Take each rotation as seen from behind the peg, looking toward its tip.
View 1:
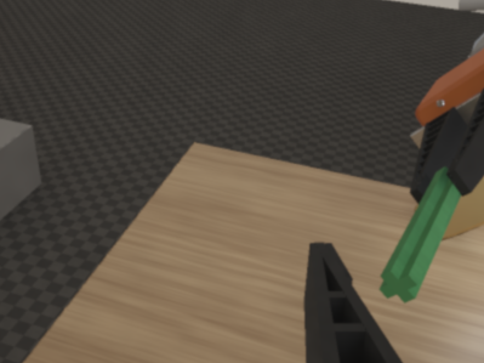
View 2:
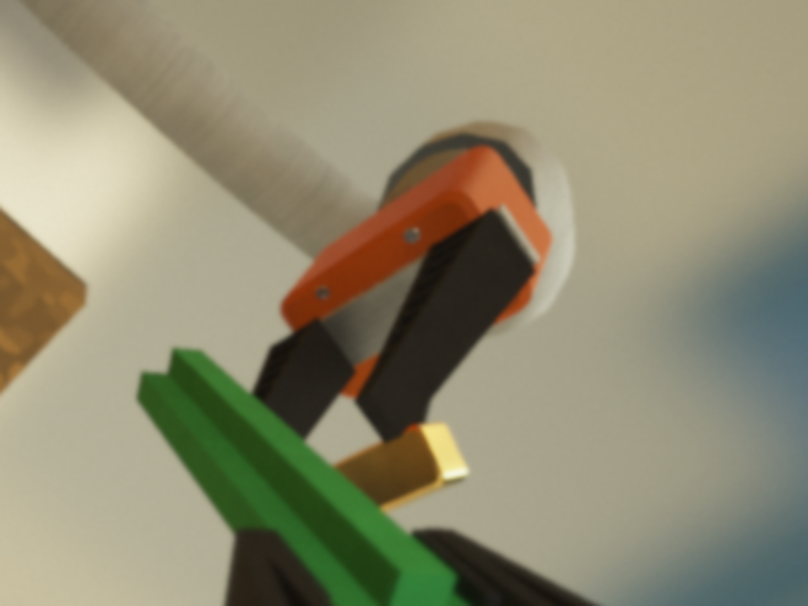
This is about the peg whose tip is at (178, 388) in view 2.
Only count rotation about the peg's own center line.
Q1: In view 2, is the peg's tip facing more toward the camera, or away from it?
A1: Away
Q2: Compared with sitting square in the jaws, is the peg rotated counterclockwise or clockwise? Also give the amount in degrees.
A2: 5° clockwise
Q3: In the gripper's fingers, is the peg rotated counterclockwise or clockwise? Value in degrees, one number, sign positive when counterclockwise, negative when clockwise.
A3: -5
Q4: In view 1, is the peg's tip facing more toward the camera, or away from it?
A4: Toward
